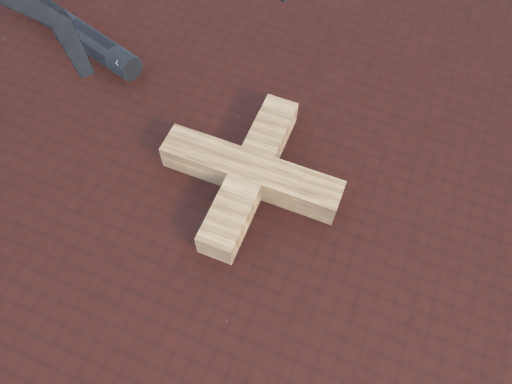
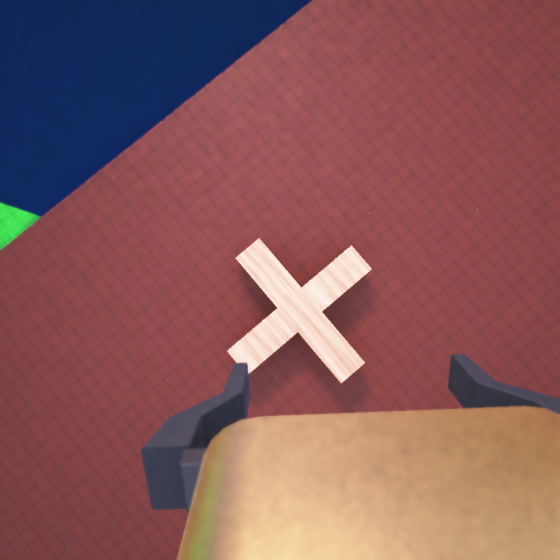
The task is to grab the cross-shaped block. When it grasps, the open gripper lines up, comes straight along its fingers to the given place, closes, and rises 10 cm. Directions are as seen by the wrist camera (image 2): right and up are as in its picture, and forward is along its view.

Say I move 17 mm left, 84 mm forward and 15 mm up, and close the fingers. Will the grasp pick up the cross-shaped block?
Yes
